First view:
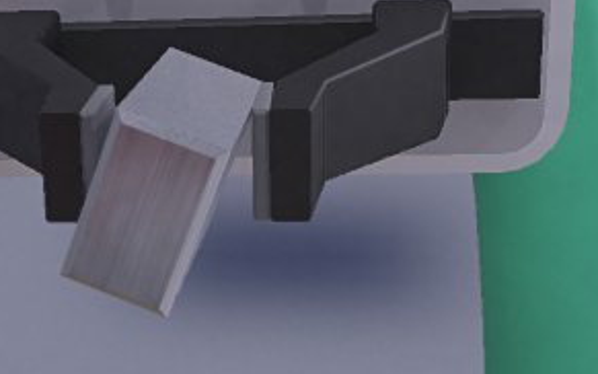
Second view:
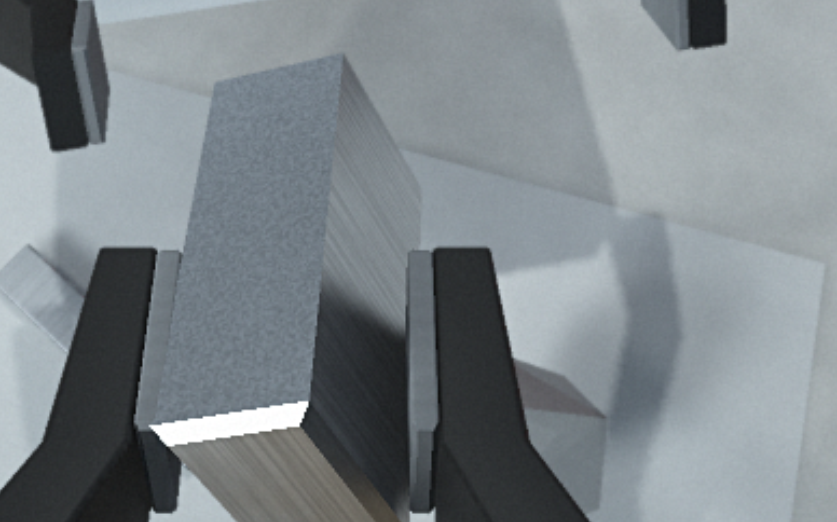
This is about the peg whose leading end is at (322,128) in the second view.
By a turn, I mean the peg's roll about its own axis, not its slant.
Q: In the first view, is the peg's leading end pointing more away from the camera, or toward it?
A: toward
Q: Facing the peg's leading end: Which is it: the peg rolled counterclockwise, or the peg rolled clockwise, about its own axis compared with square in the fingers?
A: clockwise
